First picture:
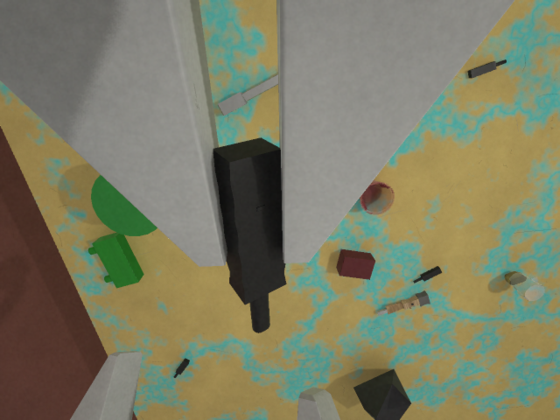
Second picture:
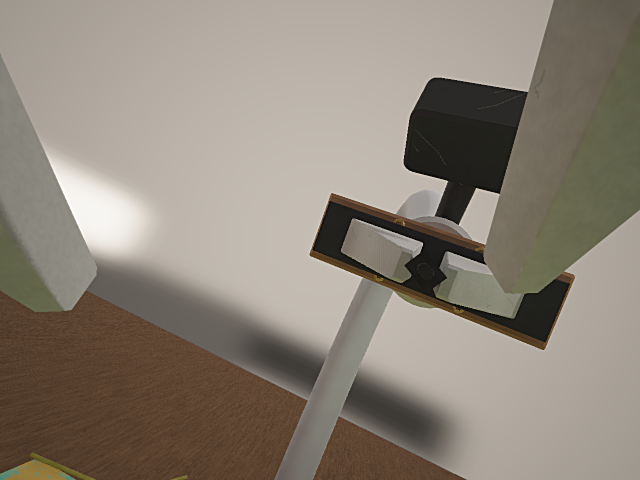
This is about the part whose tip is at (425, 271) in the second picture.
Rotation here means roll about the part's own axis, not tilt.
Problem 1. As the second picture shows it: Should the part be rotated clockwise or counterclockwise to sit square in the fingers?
Counterclockwise
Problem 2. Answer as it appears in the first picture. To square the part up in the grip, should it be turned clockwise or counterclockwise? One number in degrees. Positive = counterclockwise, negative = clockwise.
-31
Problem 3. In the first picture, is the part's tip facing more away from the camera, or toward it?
Away
